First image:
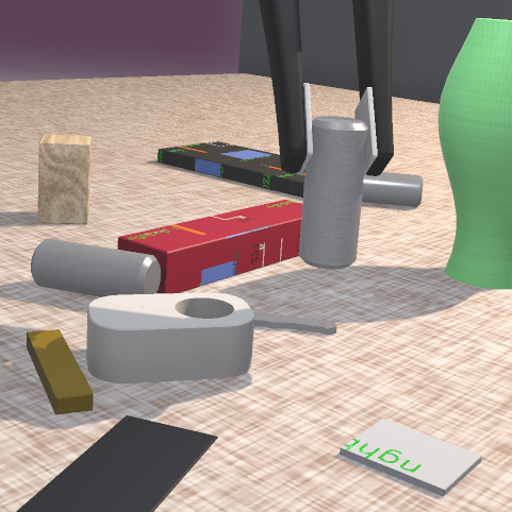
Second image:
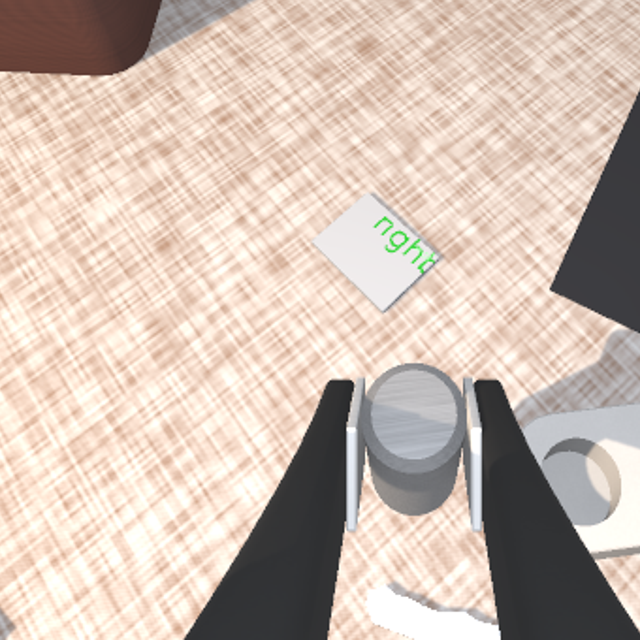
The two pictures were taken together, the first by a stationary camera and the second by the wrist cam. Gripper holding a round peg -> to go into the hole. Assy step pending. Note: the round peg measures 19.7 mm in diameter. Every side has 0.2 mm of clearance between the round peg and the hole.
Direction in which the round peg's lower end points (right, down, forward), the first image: [-0.07, 0.97, 0.22]
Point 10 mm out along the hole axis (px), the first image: (206, 279)
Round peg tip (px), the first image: (327, 262)
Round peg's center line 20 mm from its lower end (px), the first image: (331, 205)
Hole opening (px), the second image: (580, 480)
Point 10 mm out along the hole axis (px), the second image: (587, 472)
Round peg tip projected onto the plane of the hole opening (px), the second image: (414, 484)
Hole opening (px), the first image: (204, 307)

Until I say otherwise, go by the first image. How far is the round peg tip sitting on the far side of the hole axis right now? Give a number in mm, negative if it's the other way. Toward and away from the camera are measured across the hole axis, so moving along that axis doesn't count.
8
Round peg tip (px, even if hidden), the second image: (414, 469)
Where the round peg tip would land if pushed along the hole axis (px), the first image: (322, 308)
